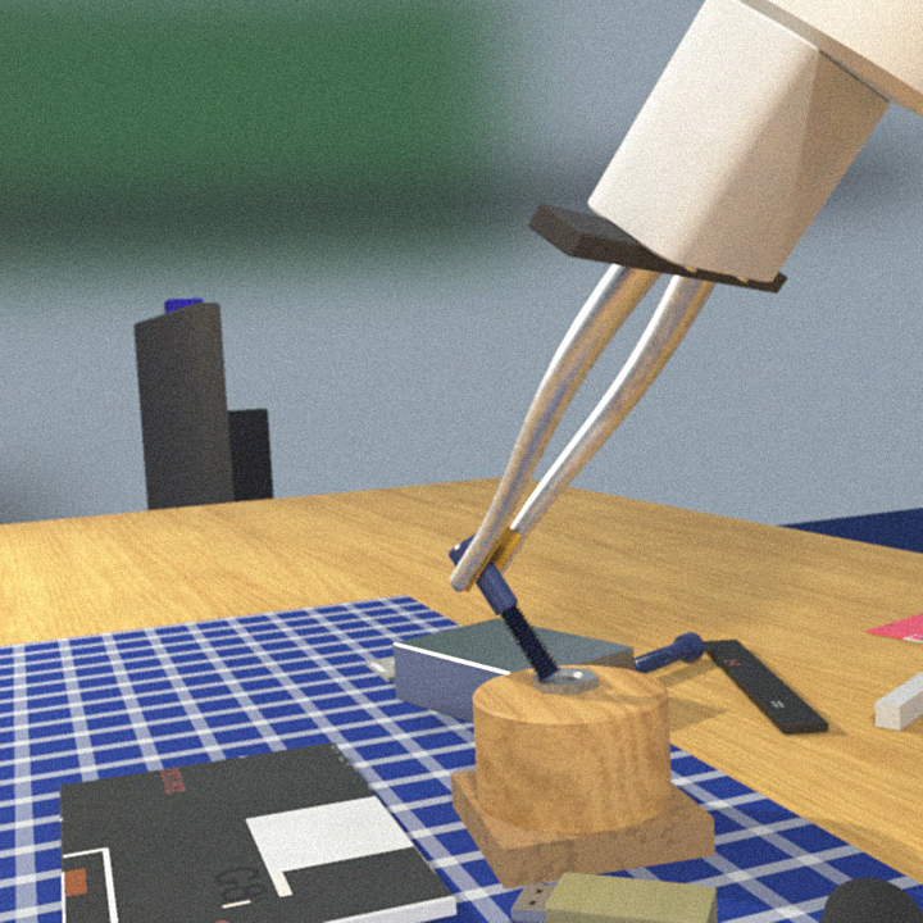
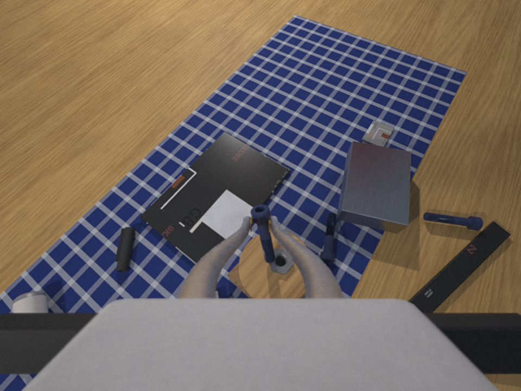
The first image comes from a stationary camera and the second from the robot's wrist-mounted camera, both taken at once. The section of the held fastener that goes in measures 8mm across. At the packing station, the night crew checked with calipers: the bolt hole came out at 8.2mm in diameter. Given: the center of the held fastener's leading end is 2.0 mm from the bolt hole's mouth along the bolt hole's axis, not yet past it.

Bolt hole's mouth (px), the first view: (565, 676)
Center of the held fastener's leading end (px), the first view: (550, 675)
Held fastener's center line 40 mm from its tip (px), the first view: (474, 557)
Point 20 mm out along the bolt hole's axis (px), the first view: (562, 608)
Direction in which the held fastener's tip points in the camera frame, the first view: [0.54, 0.84, -0.11]
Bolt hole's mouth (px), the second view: (280, 260)
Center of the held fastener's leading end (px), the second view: (270, 259)
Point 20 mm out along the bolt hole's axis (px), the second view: (281, 254)
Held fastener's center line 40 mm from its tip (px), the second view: (261, 216)
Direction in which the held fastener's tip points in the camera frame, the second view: [0.17, 0.83, 0.53]
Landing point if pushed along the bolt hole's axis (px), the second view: (270, 260)
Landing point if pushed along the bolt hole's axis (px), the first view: (550, 682)
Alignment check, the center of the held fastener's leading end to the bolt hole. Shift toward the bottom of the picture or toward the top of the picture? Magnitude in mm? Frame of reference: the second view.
Down, 0.5 mm
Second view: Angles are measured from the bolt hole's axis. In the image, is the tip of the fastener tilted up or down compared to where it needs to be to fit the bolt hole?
down
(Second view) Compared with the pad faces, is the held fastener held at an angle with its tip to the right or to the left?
Right
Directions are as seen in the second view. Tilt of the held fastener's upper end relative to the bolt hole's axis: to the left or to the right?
Left
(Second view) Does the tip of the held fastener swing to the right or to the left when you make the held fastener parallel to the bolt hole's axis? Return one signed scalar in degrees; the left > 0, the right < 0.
7
